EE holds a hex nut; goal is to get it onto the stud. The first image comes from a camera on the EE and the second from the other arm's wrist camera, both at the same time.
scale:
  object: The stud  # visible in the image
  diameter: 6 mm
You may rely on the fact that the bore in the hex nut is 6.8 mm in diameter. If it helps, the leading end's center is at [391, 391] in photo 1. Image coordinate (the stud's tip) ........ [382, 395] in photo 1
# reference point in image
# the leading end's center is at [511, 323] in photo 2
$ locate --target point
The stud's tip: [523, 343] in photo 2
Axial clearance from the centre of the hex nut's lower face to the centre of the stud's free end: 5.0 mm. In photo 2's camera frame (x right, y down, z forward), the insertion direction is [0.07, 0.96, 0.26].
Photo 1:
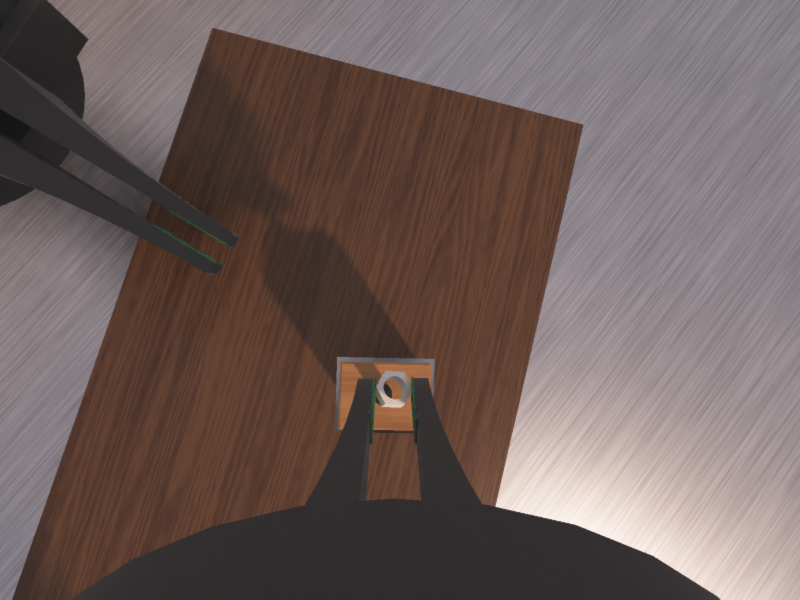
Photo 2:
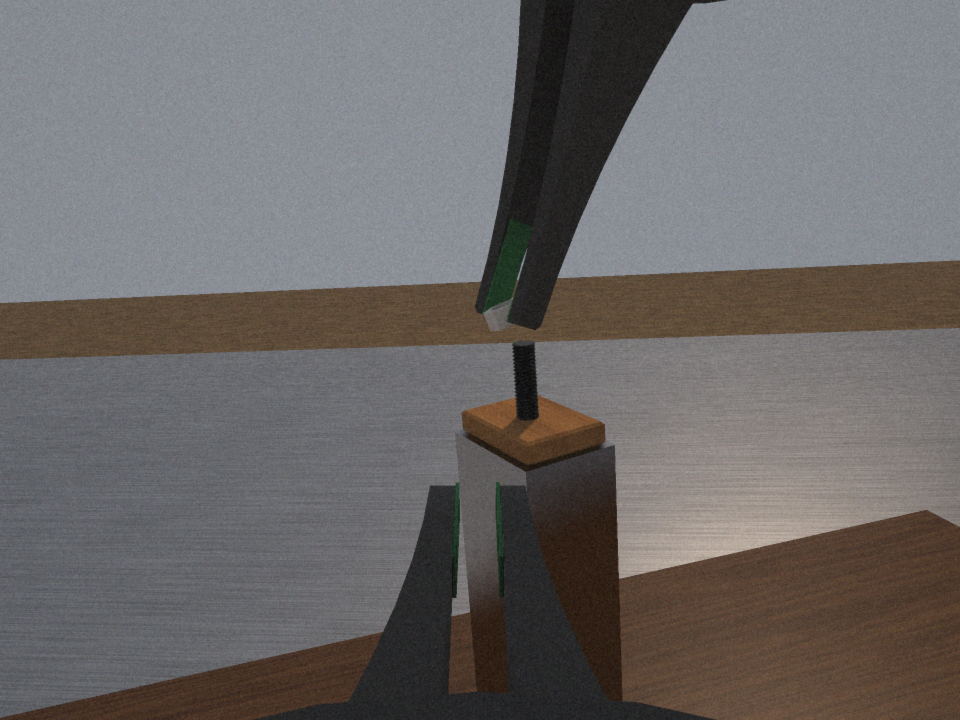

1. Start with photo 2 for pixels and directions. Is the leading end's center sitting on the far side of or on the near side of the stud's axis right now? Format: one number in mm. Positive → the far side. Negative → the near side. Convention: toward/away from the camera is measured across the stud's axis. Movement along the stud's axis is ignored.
1.3
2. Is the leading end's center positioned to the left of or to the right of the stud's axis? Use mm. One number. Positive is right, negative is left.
-2.8
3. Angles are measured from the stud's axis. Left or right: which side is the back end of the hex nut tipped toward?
Left
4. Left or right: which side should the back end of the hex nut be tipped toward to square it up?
Right
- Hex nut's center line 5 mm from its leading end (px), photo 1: [394, 387]
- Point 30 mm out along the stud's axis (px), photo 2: [516, 223]
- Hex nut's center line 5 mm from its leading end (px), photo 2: [503, 305]
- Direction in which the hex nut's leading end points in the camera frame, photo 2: [0.39, 0.90, 0.19]
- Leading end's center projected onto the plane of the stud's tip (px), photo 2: [512, 342]
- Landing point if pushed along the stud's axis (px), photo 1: [391, 390]
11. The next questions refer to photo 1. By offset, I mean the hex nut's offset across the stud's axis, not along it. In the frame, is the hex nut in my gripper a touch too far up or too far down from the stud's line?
up
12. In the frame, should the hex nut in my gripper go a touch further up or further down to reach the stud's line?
down
